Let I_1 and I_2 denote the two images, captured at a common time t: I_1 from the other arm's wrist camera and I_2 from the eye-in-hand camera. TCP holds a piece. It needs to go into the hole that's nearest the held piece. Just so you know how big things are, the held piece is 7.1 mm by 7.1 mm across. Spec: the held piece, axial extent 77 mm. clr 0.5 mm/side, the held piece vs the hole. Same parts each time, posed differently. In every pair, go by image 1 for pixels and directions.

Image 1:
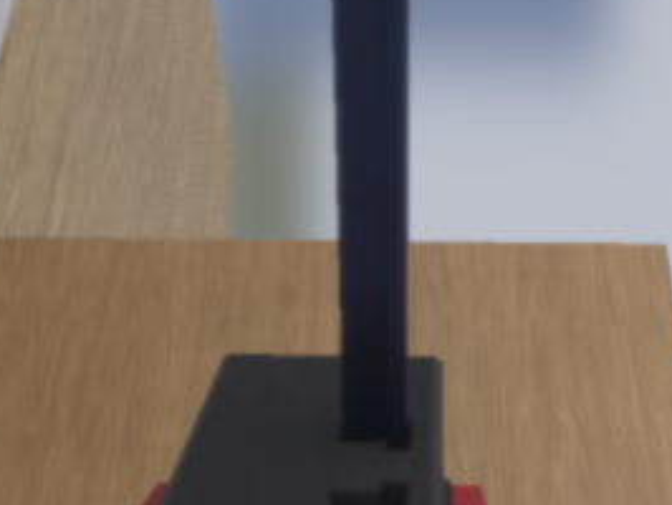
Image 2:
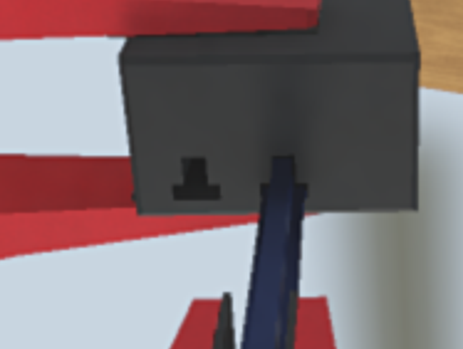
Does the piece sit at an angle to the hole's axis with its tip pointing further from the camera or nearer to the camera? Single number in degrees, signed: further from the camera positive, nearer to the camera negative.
0

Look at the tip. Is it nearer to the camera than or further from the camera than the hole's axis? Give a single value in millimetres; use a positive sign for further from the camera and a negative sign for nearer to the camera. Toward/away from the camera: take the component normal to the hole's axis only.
0.0

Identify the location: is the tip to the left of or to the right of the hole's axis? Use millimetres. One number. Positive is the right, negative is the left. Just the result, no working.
0.0

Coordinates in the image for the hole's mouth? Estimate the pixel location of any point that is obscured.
(375, 433)

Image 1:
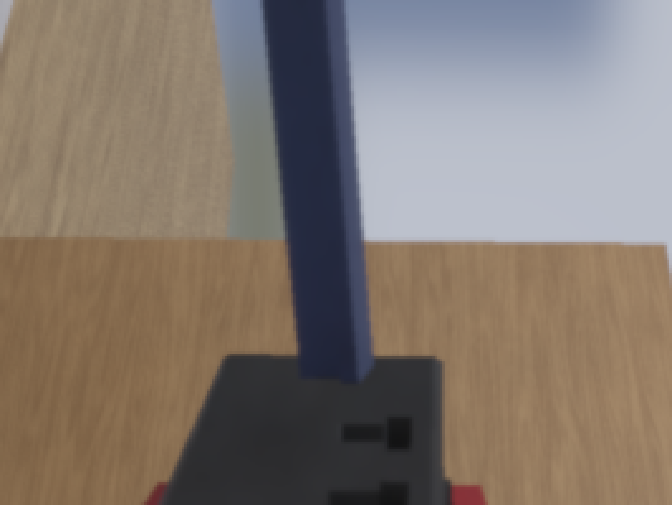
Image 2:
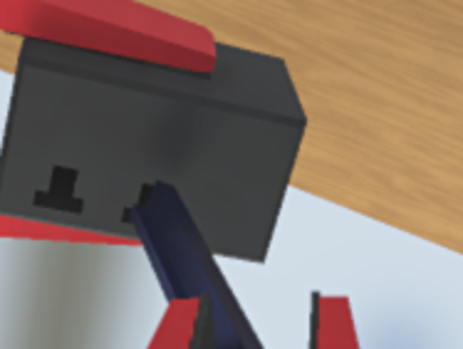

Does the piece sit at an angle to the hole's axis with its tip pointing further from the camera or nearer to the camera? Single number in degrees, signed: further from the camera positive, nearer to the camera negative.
-9

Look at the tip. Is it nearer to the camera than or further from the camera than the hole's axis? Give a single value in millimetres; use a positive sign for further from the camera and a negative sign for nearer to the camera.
0.6

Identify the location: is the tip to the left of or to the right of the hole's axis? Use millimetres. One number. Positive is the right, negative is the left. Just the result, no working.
-4.3

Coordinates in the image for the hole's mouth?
(375, 433)

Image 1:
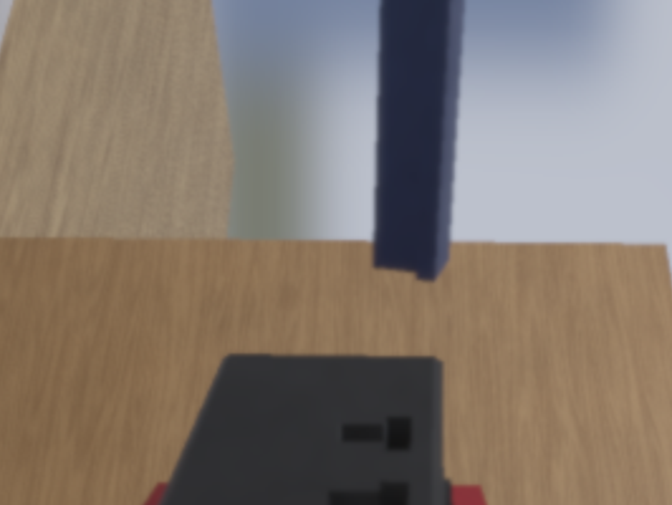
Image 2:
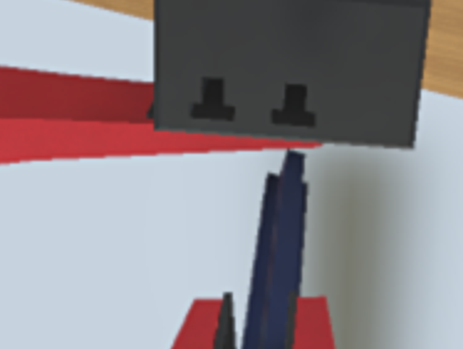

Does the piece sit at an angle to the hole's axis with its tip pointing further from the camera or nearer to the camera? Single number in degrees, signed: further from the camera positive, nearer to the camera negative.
0

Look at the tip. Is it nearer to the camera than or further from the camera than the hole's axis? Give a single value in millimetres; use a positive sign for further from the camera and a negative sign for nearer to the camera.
0.2

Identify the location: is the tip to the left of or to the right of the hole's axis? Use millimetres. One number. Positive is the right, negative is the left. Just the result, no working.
3.7

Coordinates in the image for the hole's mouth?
(375, 433)

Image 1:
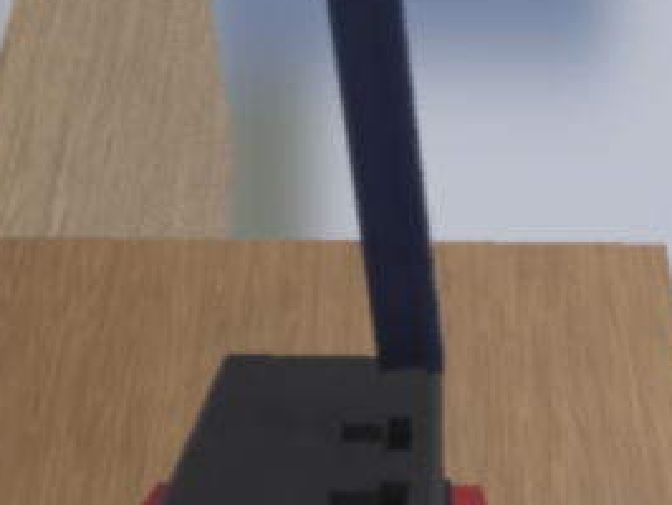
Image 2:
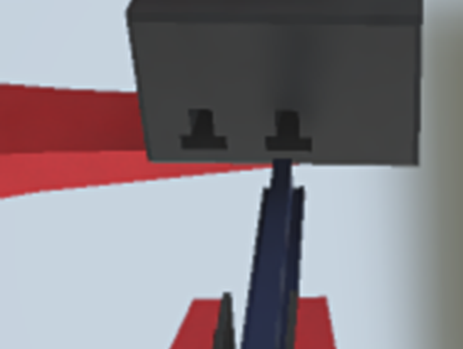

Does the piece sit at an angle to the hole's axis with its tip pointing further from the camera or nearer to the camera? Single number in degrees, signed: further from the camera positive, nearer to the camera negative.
-4

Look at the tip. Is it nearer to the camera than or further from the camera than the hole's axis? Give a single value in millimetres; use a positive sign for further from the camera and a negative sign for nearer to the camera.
-0.2

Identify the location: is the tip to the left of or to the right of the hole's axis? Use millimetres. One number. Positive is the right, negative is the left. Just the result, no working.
4.0

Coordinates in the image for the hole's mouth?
(375, 433)
